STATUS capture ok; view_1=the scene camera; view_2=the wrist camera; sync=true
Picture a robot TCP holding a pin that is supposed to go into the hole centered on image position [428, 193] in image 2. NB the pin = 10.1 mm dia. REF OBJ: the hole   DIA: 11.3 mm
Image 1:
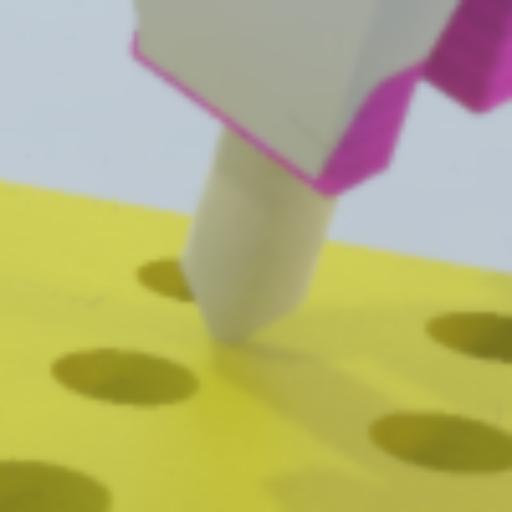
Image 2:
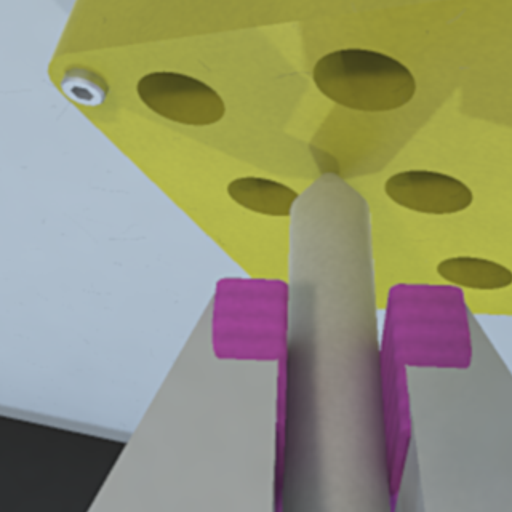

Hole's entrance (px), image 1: x=125, y=376
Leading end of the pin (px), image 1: x=226, y=330
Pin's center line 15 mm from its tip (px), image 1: x=273, y=184
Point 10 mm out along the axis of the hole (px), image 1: x=137, y=251
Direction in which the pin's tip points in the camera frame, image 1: [-0.16, 0.82, 0.56]
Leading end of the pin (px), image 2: x=329, y=181
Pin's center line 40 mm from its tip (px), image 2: x=334, y=457
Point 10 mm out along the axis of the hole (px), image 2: x=416, y=262
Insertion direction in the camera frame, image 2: [0.24, -0.86, 0.44]
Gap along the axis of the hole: 0.7 mm
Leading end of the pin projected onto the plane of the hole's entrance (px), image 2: x=330, y=176
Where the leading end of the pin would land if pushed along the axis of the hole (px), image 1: x=225, y=339

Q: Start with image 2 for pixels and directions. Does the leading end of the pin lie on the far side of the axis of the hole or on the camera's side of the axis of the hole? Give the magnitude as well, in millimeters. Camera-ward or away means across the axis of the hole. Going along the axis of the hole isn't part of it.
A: Far side, 0.5 mm

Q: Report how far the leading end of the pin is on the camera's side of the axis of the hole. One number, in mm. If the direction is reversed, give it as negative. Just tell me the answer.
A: -0.5

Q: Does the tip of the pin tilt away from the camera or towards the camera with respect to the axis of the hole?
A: Away

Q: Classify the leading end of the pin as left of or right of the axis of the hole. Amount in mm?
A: Left, 12.8 mm

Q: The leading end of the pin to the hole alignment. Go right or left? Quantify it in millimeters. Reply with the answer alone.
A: Right, 12.8 mm

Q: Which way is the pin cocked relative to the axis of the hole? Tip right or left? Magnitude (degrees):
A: Left, 10°
